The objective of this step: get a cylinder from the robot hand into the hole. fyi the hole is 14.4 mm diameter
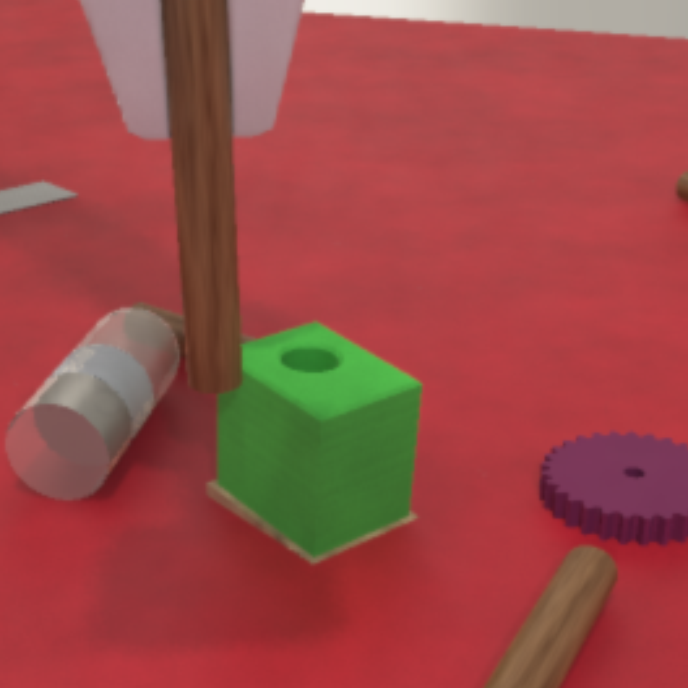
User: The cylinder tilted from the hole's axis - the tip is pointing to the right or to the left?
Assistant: right
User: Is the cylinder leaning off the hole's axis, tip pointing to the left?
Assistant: no
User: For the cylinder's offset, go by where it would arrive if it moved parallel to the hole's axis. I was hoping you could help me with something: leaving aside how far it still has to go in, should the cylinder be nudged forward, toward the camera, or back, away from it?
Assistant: back
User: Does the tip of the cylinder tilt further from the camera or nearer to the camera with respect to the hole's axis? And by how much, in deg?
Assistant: 0°
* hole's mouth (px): (310, 356)
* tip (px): (215, 380)
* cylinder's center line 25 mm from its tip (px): (209, 281)
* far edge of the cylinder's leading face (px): (216, 367)
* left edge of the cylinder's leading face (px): (187, 380)
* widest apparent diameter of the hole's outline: 58 px
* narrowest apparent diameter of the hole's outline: 27 px
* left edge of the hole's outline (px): (281, 356)
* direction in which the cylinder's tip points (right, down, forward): [0.00, 0.82, 0.57]
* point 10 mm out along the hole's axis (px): (312, 319)
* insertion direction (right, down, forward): [-0.05, 0.82, 0.56]
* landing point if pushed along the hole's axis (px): (215, 382)
